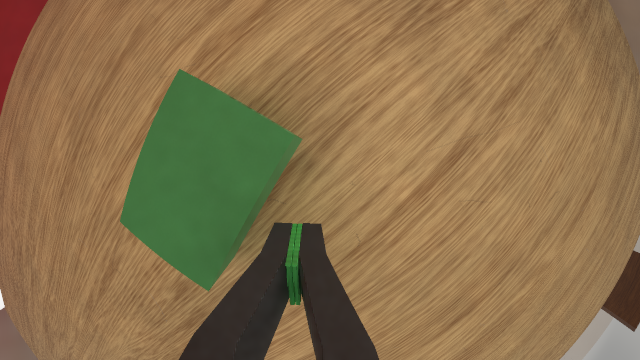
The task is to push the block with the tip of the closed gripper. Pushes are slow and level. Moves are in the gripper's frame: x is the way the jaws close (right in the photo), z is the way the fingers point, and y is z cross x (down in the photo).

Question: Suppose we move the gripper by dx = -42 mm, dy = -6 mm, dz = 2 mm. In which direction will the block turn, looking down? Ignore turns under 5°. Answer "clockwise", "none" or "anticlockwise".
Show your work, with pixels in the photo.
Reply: The push goes from (298, 243) to (214, 228).
In the photo, it goes mostly left.
The center of mass is at (206, 179). Projected to the push's height, it's at (200, 181).
The push's line passes below the center of mass.
Pushing left, below the center of mass, turns it clockwise.
Answer: clockwise
